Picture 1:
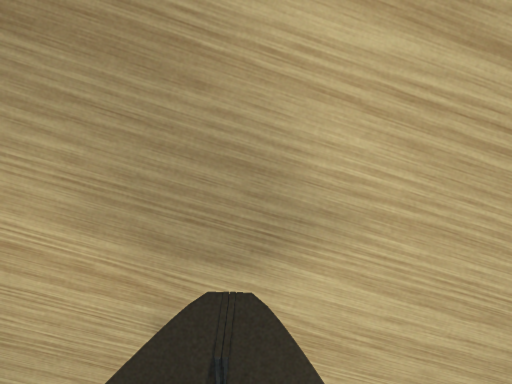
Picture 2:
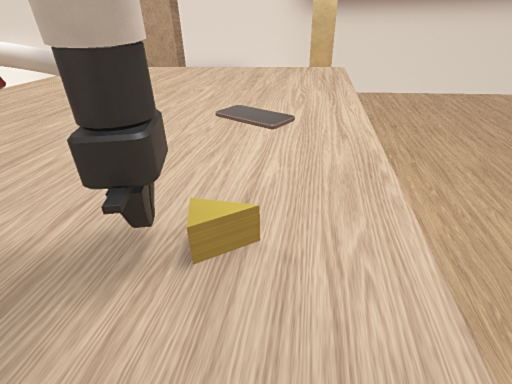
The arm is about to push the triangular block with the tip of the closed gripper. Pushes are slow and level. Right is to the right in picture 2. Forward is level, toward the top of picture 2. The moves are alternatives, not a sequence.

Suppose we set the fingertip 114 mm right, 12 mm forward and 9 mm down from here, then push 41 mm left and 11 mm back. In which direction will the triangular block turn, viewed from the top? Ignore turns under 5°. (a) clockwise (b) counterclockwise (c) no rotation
a

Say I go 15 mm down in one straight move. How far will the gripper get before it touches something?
All the way

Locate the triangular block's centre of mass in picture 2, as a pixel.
(214, 227)

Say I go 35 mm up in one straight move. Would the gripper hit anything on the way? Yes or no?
No

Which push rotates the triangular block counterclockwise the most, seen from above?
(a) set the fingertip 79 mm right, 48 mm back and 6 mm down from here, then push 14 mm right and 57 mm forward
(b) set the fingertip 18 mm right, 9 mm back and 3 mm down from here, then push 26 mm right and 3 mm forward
(a)

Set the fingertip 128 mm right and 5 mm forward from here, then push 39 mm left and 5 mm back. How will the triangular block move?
It slides along with almost no turn.
